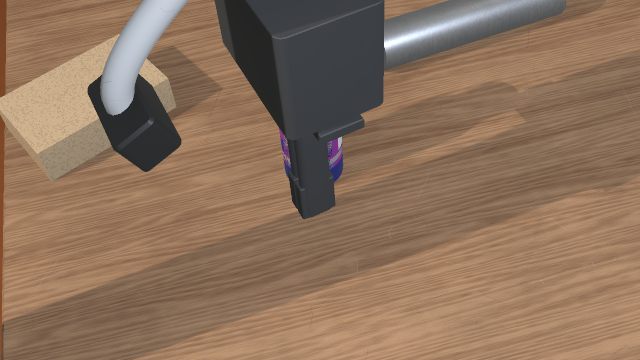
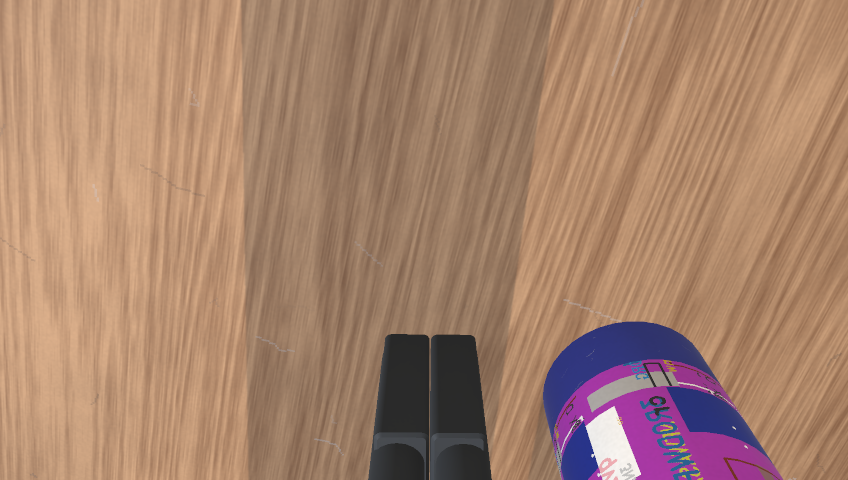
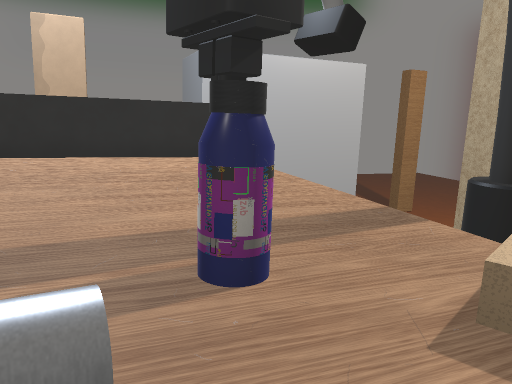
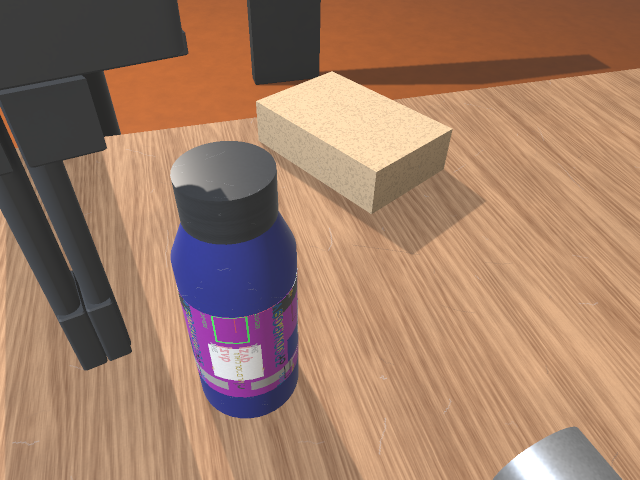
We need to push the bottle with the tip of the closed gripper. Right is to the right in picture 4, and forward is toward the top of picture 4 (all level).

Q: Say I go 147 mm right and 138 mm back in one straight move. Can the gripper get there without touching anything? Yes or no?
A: Yes
